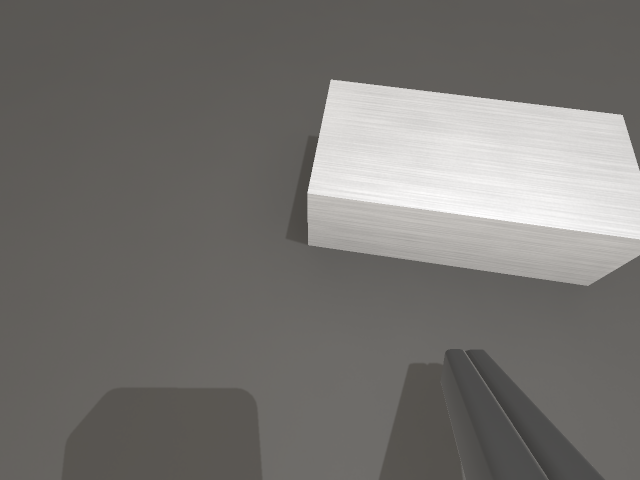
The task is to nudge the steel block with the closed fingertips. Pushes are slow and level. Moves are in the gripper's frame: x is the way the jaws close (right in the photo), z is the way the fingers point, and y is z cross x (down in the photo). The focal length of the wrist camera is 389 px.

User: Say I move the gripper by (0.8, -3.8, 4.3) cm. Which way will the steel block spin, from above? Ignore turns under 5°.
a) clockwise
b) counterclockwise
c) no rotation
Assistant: c
